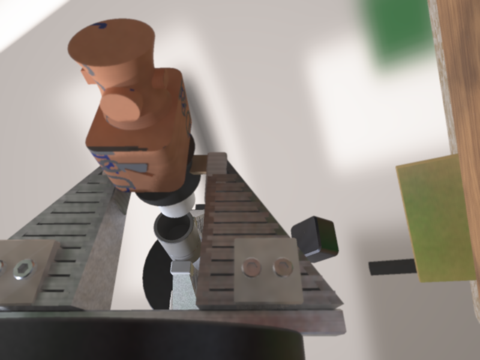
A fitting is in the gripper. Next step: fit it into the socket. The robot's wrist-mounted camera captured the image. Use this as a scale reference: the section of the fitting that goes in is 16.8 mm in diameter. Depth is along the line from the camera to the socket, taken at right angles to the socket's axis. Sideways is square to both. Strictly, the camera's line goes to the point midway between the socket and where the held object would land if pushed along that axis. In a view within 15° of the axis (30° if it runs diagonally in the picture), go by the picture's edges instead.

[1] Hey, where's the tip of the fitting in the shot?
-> (177, 201)
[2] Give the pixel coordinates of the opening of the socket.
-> (173, 224)
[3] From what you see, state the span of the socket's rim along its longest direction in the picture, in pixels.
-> 35
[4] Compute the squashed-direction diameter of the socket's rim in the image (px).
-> 29
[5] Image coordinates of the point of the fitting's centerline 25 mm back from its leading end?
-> (164, 169)
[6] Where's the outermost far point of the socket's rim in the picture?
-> (167, 211)
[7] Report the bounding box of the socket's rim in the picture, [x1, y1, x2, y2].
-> [156, 209, 190, 240]
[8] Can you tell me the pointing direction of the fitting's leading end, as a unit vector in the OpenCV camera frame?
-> [0.01, 0.55, 0.84]
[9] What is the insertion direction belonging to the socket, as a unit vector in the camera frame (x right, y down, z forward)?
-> [0.01, 0.54, 0.84]
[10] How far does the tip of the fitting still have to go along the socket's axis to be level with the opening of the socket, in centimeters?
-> 2.40 cm
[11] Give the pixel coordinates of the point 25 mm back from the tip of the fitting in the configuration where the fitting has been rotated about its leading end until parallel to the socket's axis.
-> (164, 170)
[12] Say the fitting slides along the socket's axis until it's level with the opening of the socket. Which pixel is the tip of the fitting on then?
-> (186, 223)
